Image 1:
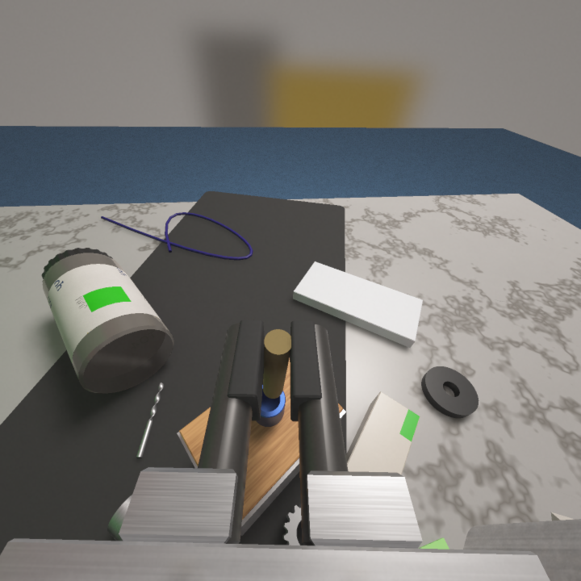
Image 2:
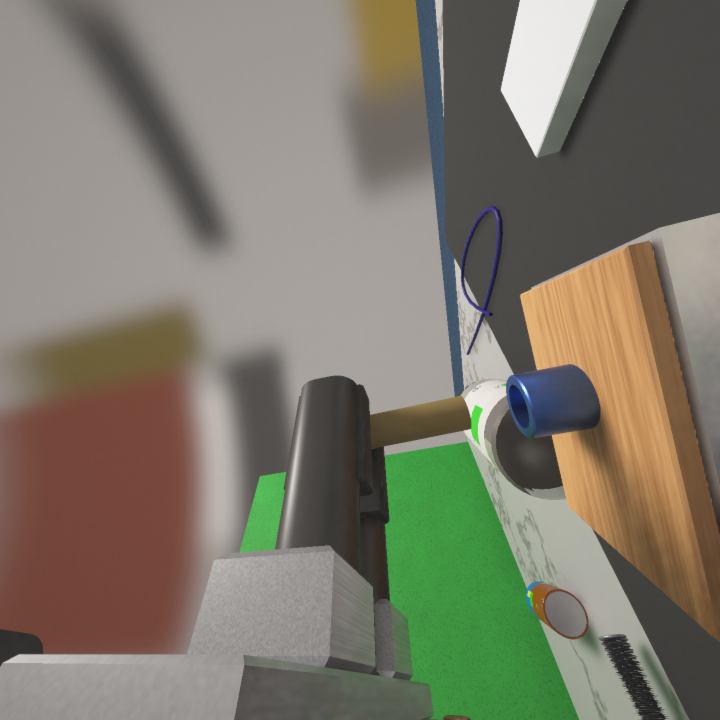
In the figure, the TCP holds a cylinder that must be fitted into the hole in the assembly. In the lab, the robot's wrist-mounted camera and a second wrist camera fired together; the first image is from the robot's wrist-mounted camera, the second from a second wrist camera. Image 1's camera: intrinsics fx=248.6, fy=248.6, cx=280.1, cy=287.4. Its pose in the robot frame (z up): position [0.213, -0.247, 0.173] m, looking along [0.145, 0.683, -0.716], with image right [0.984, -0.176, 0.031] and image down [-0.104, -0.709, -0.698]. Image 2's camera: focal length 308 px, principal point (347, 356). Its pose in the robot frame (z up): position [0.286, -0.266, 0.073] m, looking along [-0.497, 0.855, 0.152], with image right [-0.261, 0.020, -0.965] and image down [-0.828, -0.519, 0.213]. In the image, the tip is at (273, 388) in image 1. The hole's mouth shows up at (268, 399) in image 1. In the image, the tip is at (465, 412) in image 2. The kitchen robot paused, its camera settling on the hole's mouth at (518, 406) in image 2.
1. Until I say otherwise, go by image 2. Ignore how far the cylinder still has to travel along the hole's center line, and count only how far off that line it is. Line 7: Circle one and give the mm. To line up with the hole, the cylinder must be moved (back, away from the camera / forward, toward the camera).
Back, away from the camera, 2.0 mm

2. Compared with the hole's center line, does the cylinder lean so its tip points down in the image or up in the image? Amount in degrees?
up, 1.3 deg

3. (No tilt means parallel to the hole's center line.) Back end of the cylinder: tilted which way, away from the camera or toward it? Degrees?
Toward the camera, 3.2°
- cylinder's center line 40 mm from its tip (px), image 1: (277, 346)
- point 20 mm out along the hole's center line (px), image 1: (268, 382)
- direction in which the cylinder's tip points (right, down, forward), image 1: [-0.06, 0.66, 0.75]
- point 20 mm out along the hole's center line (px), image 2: (445, 419)
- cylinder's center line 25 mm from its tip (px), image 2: (377, 430)
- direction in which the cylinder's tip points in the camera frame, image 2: [0.97, -0.22, -0.09]
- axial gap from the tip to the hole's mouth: 14.6 mm
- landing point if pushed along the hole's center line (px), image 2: (519, 402)
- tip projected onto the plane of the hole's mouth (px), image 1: (272, 399)

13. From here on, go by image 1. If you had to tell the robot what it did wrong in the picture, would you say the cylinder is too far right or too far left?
I'd say it's too far right.
